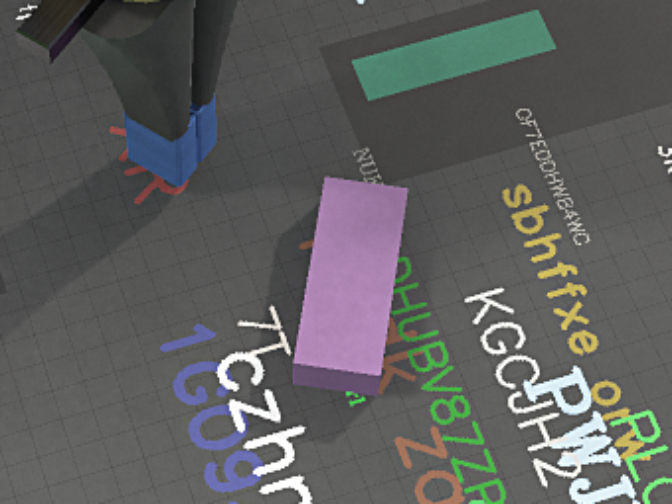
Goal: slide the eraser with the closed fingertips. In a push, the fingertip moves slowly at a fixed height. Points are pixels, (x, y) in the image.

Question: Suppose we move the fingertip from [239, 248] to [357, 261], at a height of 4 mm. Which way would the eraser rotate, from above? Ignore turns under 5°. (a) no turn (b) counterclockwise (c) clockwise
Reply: c

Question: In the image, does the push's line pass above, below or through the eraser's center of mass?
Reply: Above it

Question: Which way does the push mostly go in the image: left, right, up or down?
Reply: right
